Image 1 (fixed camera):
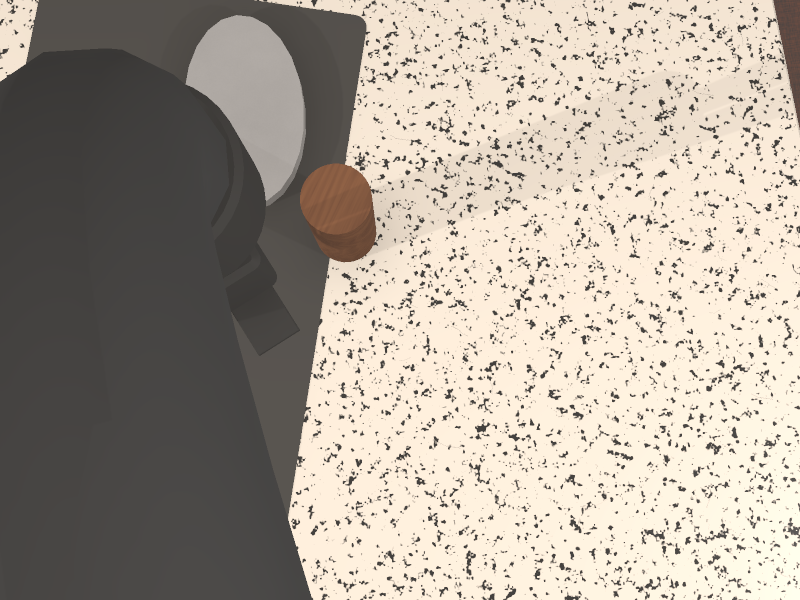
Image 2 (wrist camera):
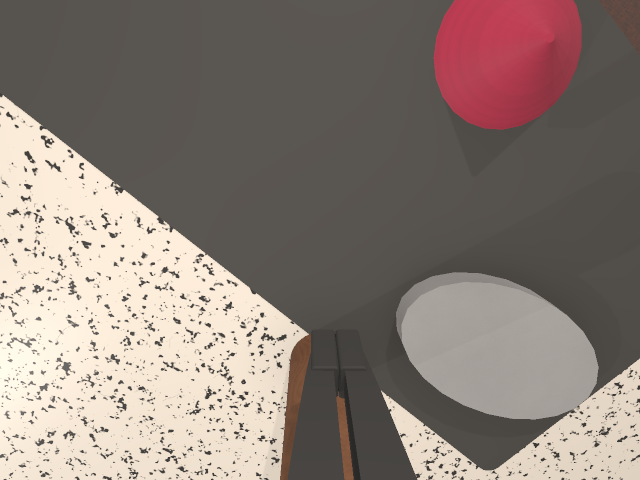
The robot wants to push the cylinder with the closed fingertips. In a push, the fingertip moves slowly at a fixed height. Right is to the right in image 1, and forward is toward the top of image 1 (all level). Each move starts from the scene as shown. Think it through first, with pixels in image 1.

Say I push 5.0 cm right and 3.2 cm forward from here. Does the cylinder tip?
Center of mass: (341, 217)
Path: (244, 264) to (328, 212)
The push is 8.6 cm up, and the edge of the base is 2.1 cm past the center of mass.
Tipping takes table friction over about 0.2, and most tables have more.
Answer: Yes.

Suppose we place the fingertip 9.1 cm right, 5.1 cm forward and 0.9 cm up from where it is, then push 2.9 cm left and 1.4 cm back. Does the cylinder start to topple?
Center of mass: (341, 217)
Path: (394, 177) to (345, 201)
The push is 9.4 cm up, and the edge of the base is 2.1 cm past the center of mass.
Tipping takes table friction over about 0.2, and most tables have more.
Answer: Yes.
